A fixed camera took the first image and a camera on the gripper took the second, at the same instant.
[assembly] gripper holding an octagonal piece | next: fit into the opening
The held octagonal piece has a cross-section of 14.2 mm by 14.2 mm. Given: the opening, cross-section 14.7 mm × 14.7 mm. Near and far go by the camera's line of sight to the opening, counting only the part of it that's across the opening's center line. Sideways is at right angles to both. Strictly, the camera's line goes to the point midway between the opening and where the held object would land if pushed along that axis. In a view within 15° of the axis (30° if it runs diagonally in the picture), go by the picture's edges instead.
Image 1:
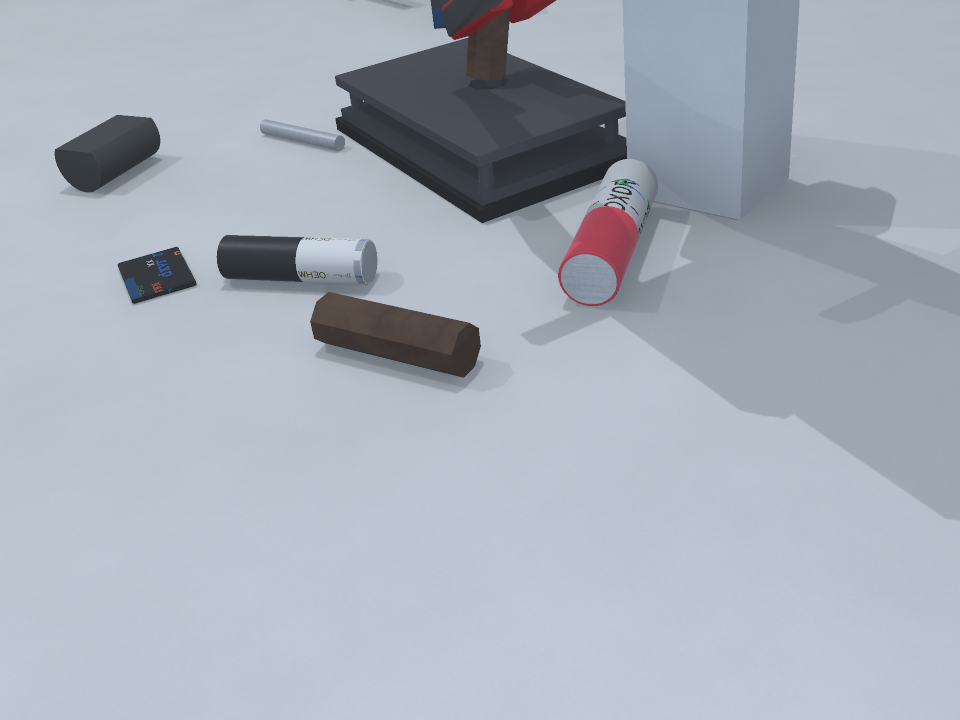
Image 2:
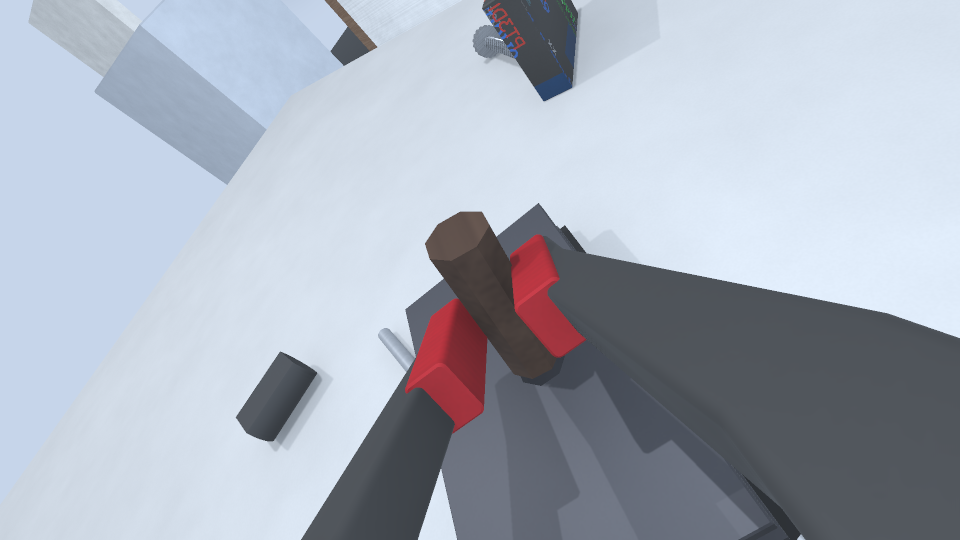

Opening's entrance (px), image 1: (488, 82)
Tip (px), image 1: (485, 76)
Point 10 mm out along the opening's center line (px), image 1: (485, 57)
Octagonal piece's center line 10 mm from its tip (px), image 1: (487, 49)
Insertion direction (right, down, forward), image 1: [0.10, 0.83, 0.55]
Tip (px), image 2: (533, 354)
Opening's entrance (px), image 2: (540, 359)
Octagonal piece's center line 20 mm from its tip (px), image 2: (505, 311)
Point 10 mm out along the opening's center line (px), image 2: (521, 343)
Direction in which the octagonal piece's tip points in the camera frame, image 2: [0.42, 0.64, 0.64]
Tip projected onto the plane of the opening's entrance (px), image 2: (538, 358)
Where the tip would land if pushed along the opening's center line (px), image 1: (486, 82)
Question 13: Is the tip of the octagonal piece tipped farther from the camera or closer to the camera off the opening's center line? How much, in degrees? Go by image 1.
7 deg closer
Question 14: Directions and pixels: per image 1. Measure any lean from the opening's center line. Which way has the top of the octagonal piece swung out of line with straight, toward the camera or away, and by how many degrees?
Away from the camera, 7°
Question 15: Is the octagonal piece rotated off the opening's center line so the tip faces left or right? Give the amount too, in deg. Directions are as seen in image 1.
10 deg left
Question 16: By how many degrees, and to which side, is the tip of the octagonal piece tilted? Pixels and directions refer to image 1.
10° to the left
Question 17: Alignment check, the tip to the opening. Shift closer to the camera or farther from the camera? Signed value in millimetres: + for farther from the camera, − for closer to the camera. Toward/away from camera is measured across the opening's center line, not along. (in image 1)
-0.4
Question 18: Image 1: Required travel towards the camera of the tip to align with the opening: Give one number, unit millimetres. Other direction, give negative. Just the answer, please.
0.4
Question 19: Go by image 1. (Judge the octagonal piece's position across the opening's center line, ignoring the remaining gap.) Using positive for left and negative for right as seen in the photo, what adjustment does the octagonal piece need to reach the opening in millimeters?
-0.8 mm
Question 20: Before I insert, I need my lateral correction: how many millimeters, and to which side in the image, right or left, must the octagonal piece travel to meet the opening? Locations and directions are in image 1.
0.8 mm, right
